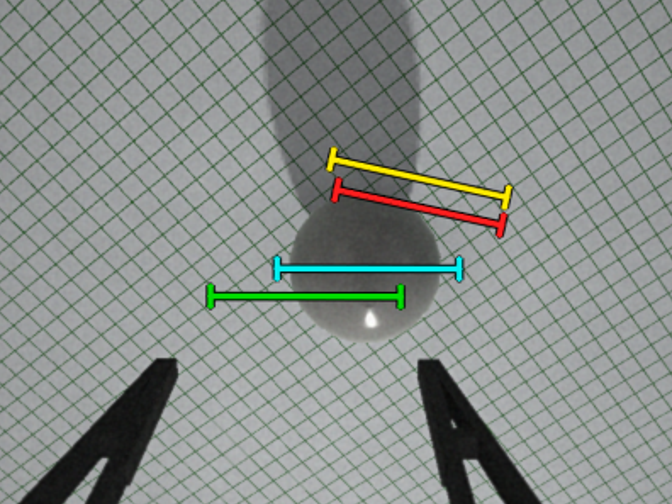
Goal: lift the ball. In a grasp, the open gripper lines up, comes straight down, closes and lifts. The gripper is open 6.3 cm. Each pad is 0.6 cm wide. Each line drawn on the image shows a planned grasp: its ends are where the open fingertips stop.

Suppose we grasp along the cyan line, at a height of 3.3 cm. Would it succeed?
Yes
